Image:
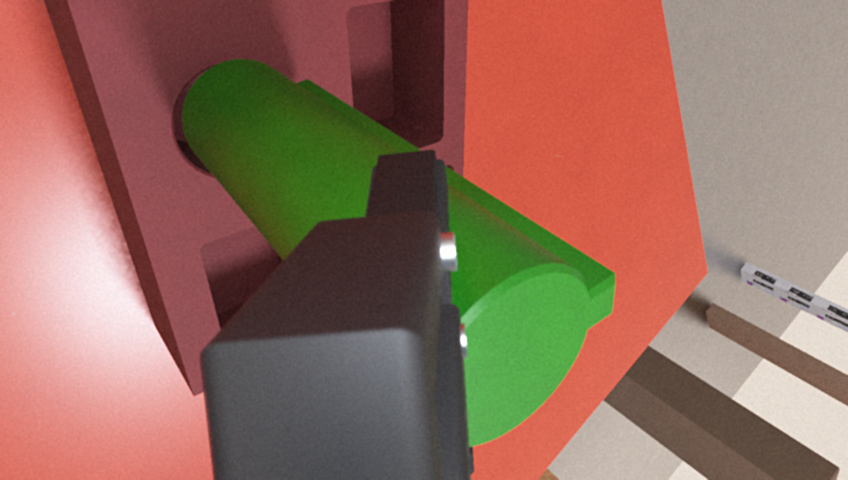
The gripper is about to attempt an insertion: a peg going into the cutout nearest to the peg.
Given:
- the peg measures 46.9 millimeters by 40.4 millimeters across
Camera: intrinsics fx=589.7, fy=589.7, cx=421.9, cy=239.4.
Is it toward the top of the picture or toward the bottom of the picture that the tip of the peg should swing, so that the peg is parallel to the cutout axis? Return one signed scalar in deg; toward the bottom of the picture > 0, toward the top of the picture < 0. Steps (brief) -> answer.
Tip at [241, 116]
50 mm back along its center line: [301, 170]
If it were straight, that would be at [308, 166]
The difference has a component of 2.7 px toward the bottom of the picture
At about 3.16 px/mm, that's 2.7 / 3.16 = 0.9 mm
Its tail end leans asin(0.9 / 50) = 1° that way, so its tip points toward the top of the picture
So: 1
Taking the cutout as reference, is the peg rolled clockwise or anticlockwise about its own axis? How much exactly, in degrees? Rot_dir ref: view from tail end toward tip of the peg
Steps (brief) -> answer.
Across its tip, its midline runs from [178, 139] to [298, 95]
Matched to the cutout, that would run from [176, 131] to [300, 103]
So it's rolled about 8° anticlockwise
So: Anticlockwise, 8 degrees
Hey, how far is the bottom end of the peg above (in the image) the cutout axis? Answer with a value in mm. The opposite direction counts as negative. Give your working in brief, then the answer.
Tip at [241, 116], cutout at [233, 122]
Gap along the axis ≈ 8.4 mm
Pushed straight in, it lands at [232, 110]
Its miss has a component of 12.9 px toward the top of the picture
Scale that way ≈ 2.7 px/mm
Offset = 12.9 / 2.7 = 4.8 mm
So: 4.8
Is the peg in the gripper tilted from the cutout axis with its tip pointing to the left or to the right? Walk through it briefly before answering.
Tip at [241, 116]
50 mm back along its center line: [301, 170]
If it were straight, that would be at [308, 166]
The difference has a component of 7.9 px to the left
At about 3.23 px/mm, that's 7.9 / 3.23 = 2.4 mm
Its tail end leans asin(2.4 / 50) = 3° that way, so its tip points to the right
So: Right
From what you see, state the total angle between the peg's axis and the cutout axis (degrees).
3 degrees
